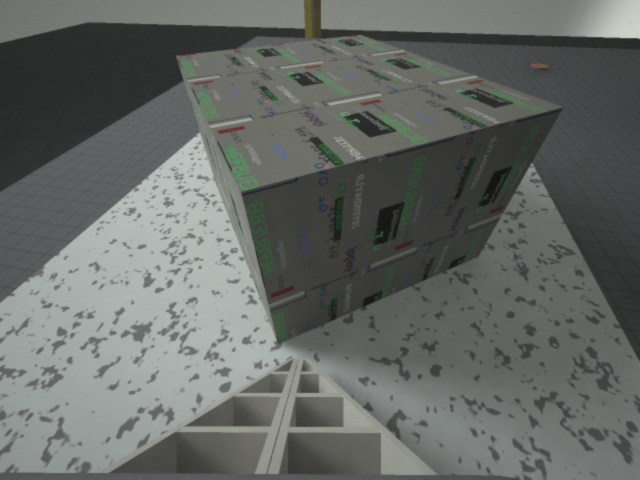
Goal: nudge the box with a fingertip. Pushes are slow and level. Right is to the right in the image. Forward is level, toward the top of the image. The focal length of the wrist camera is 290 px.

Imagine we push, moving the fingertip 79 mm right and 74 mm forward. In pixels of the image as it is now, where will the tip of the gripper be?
(438, 241)

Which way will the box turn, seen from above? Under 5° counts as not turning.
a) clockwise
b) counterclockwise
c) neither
b

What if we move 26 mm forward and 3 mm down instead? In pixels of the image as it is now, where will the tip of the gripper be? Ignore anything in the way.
(302, 317)

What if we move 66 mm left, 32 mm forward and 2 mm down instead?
(171, 305)

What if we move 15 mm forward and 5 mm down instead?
(301, 339)

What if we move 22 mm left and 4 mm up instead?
(245, 364)
